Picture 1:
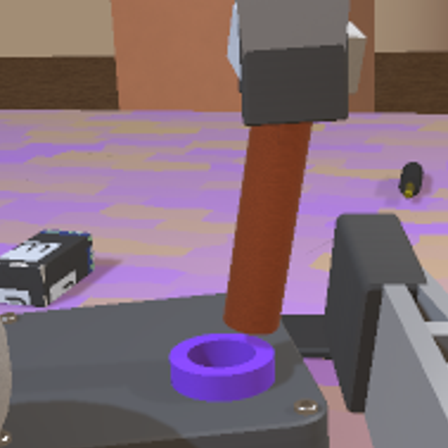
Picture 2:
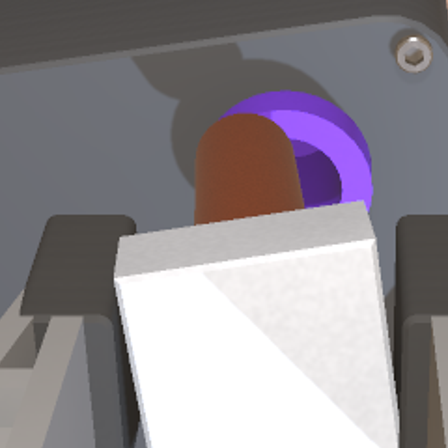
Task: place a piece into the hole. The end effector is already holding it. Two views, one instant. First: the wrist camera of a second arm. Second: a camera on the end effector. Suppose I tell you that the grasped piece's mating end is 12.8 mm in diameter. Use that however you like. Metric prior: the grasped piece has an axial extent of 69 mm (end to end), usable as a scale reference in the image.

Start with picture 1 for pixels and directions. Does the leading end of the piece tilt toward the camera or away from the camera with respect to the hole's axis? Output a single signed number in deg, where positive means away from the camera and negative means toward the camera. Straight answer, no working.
5

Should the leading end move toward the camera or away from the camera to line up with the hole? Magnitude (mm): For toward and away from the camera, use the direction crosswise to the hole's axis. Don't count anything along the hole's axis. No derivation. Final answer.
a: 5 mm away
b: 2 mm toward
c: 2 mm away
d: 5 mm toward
d

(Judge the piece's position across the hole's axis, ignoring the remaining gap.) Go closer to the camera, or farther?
Closer.

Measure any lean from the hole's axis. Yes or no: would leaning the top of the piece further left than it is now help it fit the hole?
yes

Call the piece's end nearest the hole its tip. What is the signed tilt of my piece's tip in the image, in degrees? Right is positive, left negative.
-10°

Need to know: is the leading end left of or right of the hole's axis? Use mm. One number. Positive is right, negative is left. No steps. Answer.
7
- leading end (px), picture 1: [250, 321]
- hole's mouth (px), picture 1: [221, 353]
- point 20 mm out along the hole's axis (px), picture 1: [216, 269]
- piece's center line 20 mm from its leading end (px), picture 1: [263, 240]
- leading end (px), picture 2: [245, 160]
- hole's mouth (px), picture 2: [285, 190]
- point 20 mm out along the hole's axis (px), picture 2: [280, 264]
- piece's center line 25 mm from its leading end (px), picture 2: [250, 222]
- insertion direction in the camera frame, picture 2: [0.00, -0.51, 0.86]
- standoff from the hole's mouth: 5 mm
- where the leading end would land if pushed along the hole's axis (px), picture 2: [247, 142]
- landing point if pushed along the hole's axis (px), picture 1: [251, 343]
